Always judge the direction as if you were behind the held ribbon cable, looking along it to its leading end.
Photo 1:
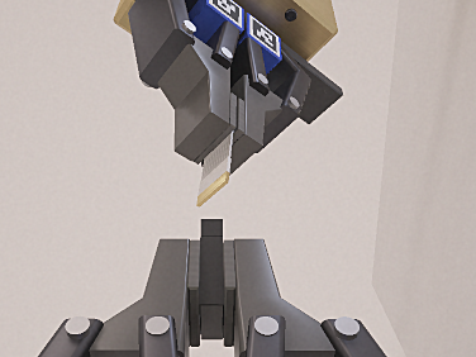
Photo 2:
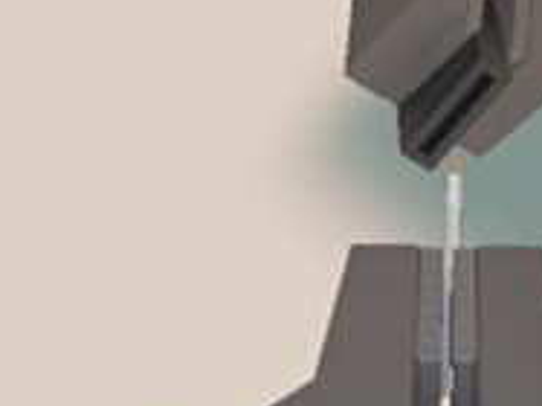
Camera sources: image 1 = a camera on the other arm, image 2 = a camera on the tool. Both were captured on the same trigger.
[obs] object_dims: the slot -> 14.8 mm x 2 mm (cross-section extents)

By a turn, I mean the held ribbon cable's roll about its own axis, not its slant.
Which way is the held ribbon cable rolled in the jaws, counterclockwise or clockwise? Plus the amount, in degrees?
0°
